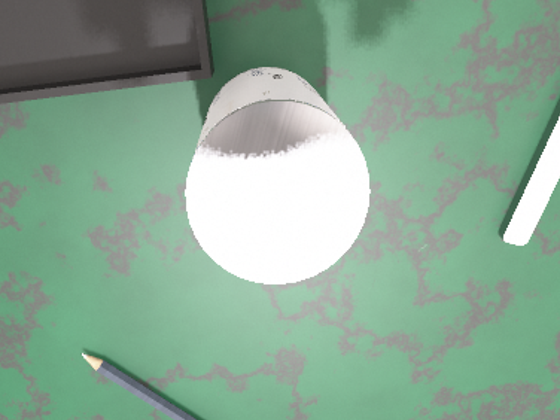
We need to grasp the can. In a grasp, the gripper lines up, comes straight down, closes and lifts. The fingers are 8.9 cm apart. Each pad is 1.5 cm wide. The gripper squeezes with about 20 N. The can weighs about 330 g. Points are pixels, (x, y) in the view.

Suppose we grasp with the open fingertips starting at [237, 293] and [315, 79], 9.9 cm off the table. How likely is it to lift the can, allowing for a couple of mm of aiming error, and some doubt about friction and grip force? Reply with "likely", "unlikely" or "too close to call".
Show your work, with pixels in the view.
Way in: clear.
The fingers overlap it by 2.3 cm from their tips.
Width at the pads: 6.5 cm
Once gripped, the pads press on it head-on.
Weight: about 330 g
Center of mass: [270, 160], 0.1 cm horizontally from the middle of where it's gripped
The pads can hold that.
Answer: likely
